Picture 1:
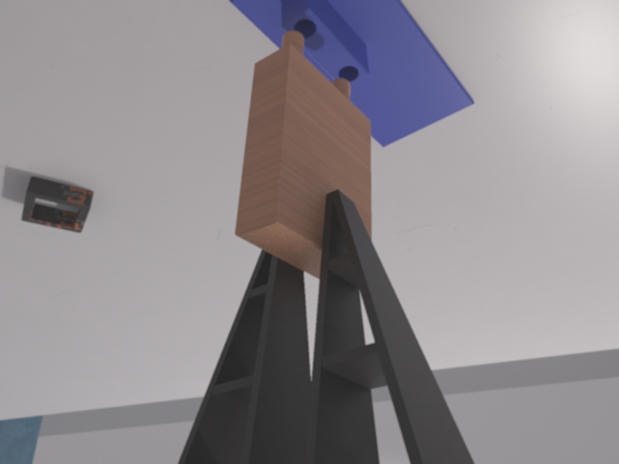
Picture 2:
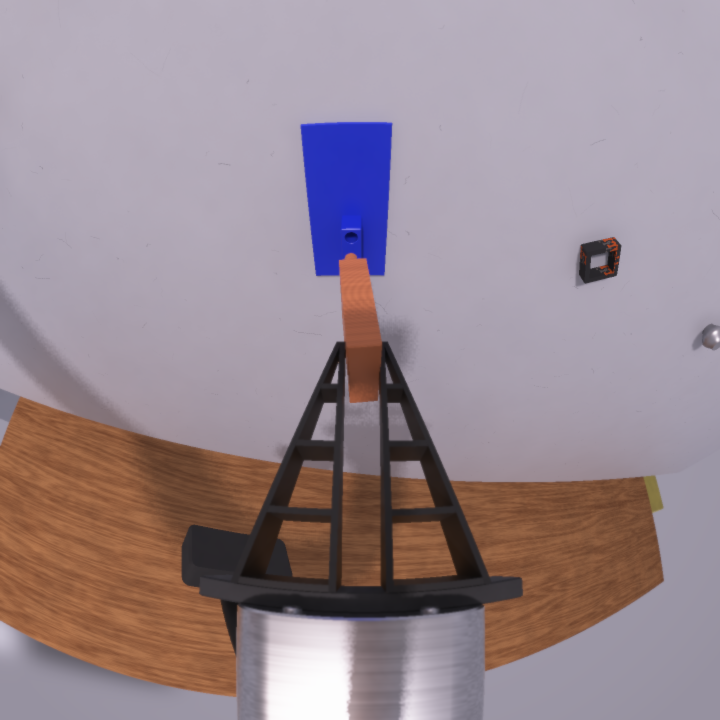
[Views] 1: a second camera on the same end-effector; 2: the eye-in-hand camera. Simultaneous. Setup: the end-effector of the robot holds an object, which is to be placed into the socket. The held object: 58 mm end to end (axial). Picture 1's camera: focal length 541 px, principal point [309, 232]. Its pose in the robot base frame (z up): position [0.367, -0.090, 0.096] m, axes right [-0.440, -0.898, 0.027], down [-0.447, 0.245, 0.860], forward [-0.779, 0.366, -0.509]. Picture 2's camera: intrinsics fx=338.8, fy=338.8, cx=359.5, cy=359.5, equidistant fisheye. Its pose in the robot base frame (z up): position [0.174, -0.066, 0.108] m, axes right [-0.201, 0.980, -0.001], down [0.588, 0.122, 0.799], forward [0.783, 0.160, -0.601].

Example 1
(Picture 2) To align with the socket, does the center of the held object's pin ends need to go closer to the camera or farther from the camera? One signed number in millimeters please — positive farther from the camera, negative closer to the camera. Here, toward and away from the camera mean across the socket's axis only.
-5.3

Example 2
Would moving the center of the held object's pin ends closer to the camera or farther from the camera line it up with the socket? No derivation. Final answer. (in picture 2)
Closer

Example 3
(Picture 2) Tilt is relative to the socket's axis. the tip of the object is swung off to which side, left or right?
left

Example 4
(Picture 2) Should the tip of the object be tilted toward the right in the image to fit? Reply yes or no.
yes
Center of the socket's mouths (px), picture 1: [327, 52]
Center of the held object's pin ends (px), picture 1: [317, 61]
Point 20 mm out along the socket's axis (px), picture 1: [331, 104]
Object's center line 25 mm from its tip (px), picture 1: [314, 137]
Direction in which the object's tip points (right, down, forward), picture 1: [0.04, -0.89, 0.45]
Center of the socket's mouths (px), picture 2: [351, 256]
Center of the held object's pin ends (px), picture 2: [351, 275]
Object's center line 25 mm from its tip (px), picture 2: [355, 312]
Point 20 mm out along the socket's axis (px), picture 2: [350, 282]
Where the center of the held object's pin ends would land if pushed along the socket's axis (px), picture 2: [351, 264]
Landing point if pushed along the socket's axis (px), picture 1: [316, 40]

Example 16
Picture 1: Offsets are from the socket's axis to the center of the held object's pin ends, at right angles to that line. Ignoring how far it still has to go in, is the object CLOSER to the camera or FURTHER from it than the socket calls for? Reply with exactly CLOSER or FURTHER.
CLOSER

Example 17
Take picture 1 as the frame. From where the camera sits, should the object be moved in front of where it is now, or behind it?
behind

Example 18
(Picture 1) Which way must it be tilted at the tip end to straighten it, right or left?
left

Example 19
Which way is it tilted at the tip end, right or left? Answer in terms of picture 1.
right
